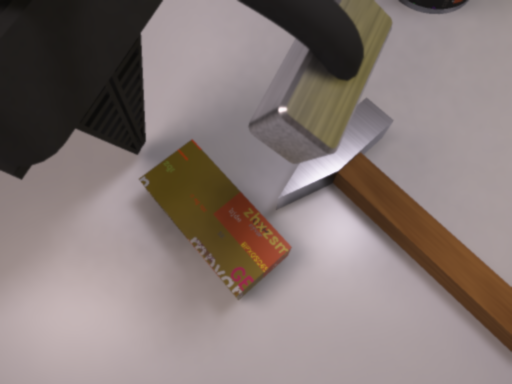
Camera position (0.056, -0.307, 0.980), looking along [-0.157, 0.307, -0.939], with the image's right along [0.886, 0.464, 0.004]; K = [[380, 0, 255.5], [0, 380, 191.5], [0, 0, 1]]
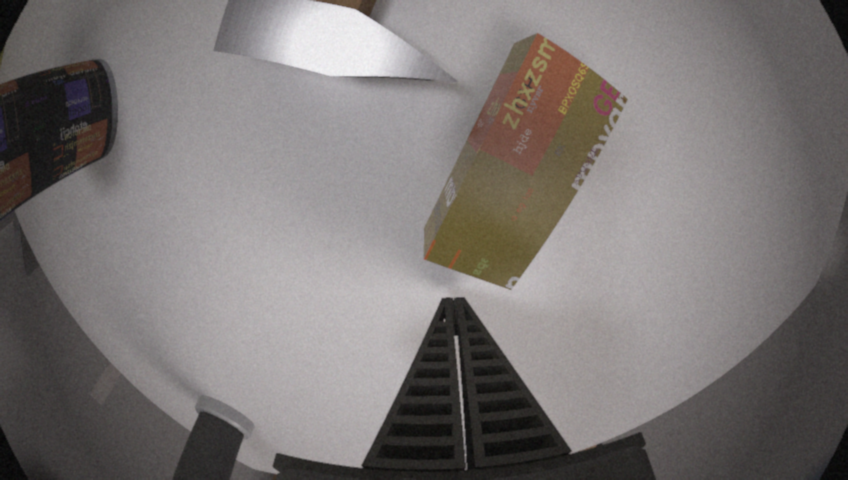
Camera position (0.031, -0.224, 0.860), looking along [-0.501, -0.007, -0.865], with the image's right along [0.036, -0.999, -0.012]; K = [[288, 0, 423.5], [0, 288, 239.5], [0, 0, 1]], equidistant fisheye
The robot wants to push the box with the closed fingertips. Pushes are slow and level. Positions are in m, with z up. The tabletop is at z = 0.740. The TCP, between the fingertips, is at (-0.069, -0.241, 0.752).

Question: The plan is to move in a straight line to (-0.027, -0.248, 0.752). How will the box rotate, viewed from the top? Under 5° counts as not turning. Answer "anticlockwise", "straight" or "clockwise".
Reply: straight
